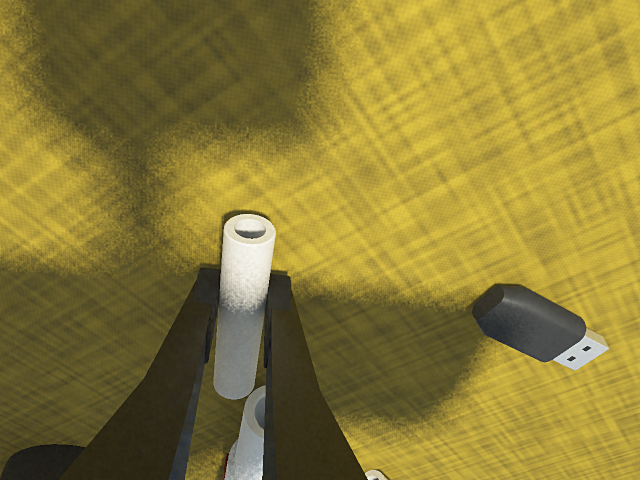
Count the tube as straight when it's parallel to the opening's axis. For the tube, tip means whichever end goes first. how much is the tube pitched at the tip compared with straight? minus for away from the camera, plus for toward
+2°
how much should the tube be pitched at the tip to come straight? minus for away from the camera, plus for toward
-2°
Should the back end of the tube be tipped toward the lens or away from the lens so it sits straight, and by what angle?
Toward the lens, 2°
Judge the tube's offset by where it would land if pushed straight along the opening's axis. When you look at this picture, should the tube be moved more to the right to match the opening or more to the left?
right
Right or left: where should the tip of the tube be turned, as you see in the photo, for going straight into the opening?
left
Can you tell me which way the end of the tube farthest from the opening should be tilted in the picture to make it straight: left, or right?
Right
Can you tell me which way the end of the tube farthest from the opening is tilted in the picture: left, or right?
Left
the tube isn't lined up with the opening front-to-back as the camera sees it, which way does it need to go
back, away from the camera
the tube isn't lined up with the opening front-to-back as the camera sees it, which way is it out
forward, toward the camera
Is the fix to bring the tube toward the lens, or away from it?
Away from the lens, 1 mm.
